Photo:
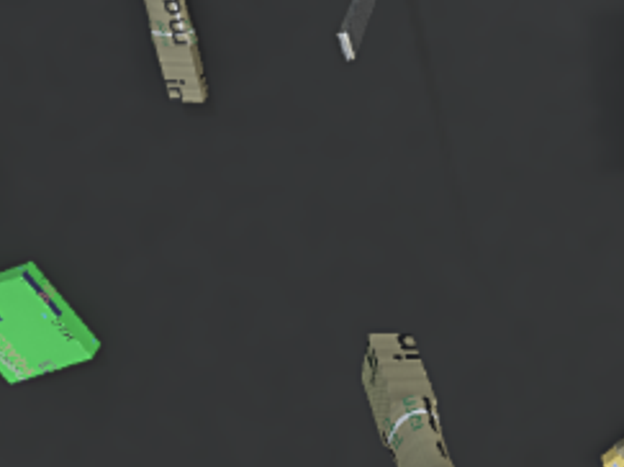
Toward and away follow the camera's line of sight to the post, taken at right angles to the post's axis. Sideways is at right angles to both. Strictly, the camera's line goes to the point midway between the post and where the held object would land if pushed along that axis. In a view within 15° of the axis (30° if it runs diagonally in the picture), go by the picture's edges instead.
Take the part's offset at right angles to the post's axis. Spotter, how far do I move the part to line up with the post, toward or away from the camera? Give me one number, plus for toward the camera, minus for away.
+29 mm
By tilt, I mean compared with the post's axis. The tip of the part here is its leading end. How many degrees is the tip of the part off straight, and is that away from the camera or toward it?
4°, toward the camera
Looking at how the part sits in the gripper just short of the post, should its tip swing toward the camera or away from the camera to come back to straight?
Its tip should swing 4° away from the camera.
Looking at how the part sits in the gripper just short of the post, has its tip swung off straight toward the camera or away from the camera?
Its tip has swung 4° toward the camera.
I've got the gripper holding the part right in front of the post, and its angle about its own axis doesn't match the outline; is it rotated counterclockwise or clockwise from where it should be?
It's rotated 27° clockwise from where it should be.
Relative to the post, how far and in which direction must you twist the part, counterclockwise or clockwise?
Twist it 27° counterclockwise.
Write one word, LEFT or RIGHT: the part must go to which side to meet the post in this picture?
LEFT
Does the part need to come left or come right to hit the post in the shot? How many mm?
Left, 24 mm
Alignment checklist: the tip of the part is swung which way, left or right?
left
